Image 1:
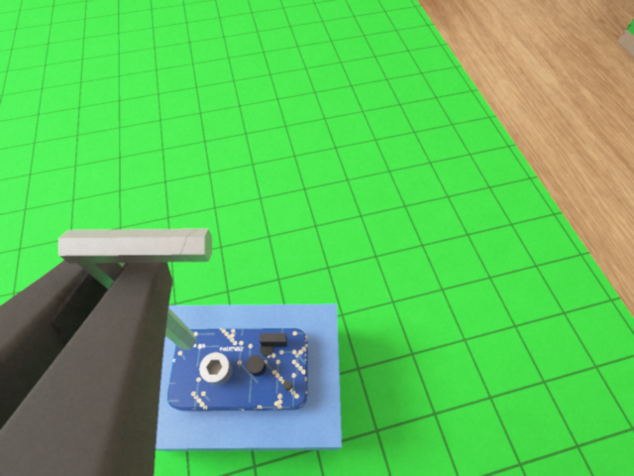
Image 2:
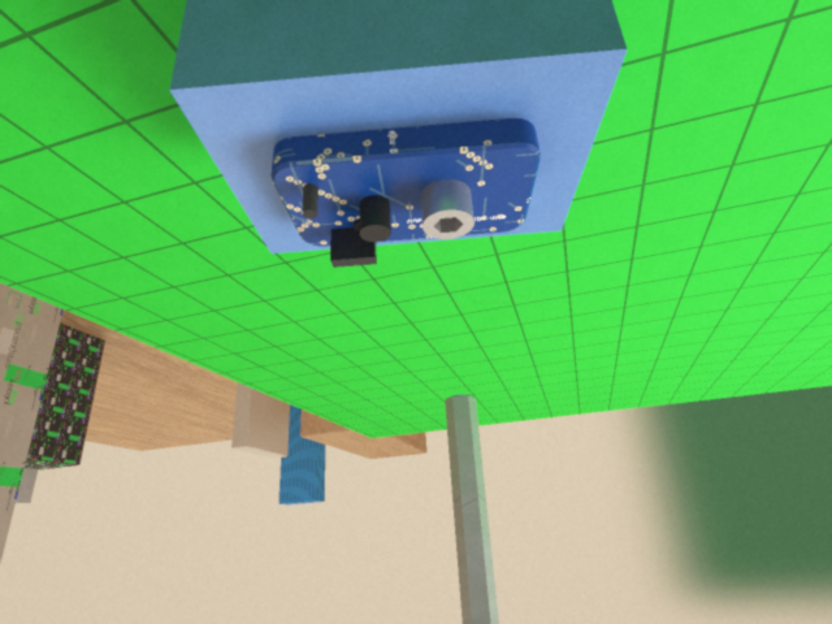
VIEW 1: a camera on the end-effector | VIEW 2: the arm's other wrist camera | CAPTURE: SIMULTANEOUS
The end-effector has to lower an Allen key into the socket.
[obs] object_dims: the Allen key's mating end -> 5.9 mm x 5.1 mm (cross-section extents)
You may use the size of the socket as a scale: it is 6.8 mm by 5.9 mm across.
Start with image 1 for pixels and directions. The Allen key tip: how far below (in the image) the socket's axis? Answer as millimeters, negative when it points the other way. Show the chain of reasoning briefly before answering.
Tip at (188, 341), socket at (214, 367)
Gap along the axis ≈ 39.1 mm
Pushed straight in, it lands at (216, 367)
Its miss has a component of 0.4 px toward the bottom of the picture
Scale that way ≈ 2.58 px/mm
Offset = 0.4 / 2.58 = 0.2 mm
=> 0.2
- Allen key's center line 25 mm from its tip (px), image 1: (160, 315)
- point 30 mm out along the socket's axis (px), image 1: (193, 348)
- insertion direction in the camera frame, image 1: [0.01, 0.50, 0.87]
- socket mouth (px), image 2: (448, 225)
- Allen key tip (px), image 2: (460, 397)
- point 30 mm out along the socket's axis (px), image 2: (460, 352)
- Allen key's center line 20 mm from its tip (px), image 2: (470, 509)
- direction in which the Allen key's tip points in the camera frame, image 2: [-0.06, -0.91, 0.41]
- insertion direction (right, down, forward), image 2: [-0.06, -0.91, 0.41]
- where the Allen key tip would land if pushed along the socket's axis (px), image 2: (444, 225)
